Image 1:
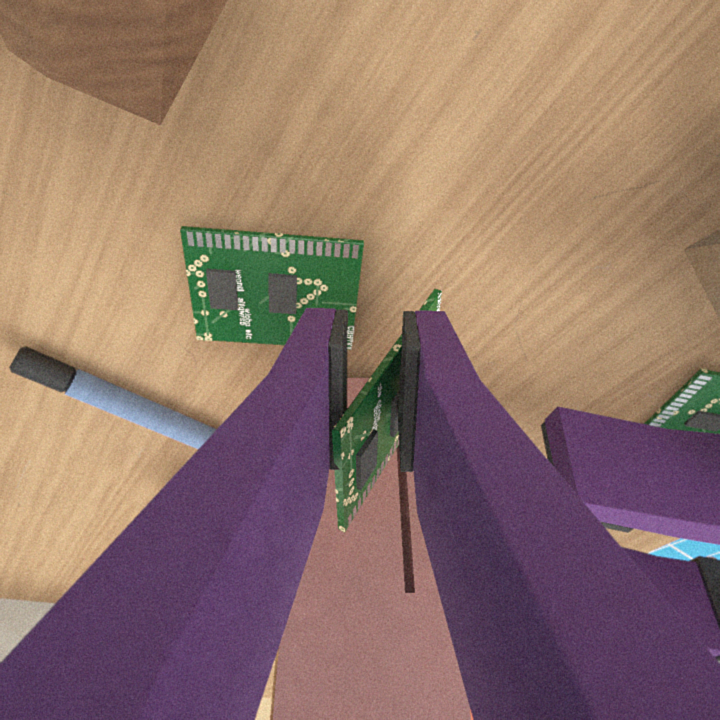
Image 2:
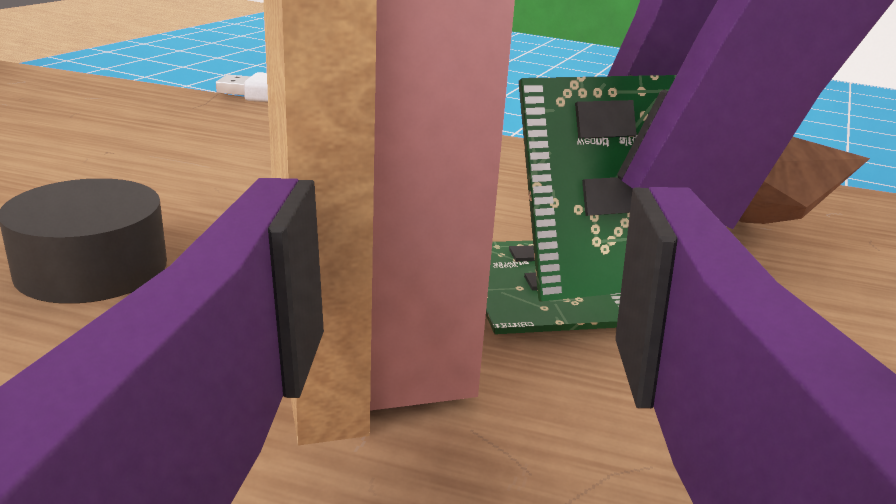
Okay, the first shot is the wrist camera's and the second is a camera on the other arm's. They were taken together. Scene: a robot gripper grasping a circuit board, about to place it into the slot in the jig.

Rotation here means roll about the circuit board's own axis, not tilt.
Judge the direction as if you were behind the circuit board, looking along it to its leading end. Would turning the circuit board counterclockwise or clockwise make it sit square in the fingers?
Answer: Counterclockwise
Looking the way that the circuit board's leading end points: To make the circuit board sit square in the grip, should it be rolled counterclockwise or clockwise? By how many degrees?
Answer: Counterclockwise, 27°
